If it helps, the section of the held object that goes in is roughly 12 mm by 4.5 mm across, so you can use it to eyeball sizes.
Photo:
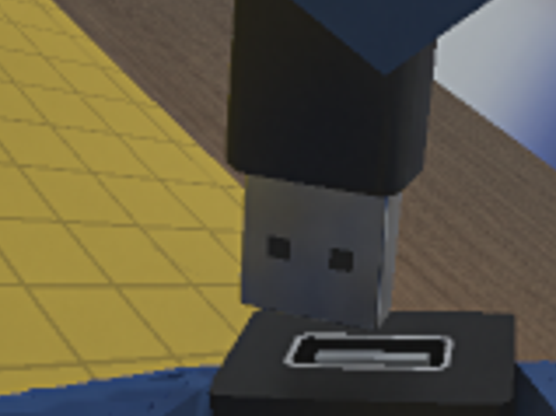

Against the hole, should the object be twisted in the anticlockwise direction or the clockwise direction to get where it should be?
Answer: anticlockwise

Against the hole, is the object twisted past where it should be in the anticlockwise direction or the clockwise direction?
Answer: clockwise

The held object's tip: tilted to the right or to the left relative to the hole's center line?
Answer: left

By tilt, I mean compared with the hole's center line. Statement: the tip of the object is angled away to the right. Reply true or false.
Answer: false

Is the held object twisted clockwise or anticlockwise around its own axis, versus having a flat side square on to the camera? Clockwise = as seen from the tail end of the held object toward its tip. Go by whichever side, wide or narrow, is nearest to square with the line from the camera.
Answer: clockwise

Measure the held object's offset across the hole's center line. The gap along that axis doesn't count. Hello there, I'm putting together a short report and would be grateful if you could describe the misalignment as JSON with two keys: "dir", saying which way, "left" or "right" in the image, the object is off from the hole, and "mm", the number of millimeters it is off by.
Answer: {"dir": "left", "mm": 4.4}
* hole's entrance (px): [369, 351]
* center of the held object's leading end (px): [314, 309]
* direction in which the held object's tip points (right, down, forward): [-0.10, 0.95, 0.30]
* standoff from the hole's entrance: 0.41 cm
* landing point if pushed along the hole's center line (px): [318, 352]
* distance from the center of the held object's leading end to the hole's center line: 0.44 cm
